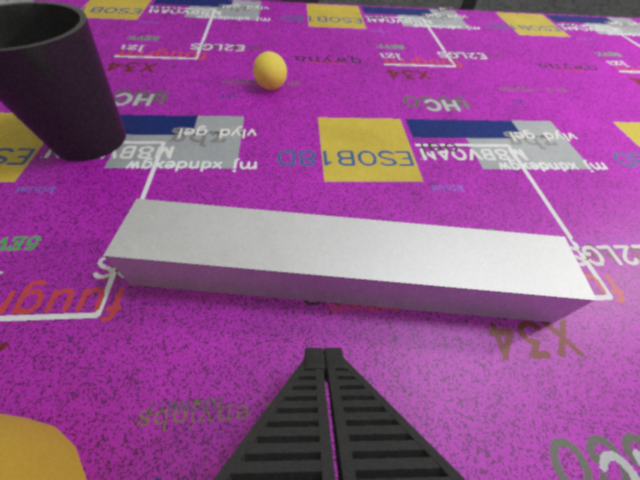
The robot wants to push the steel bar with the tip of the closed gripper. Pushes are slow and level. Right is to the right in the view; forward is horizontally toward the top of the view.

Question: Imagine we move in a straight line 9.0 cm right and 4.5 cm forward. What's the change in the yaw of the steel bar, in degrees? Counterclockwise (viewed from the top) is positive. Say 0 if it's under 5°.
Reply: 7

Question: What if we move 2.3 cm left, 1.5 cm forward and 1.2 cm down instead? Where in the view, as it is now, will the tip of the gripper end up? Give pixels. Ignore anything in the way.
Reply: (276, 331)

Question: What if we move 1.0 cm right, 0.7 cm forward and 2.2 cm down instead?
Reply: (339, 353)

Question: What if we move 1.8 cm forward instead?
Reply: (323, 316)

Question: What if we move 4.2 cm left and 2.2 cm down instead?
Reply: (237, 366)
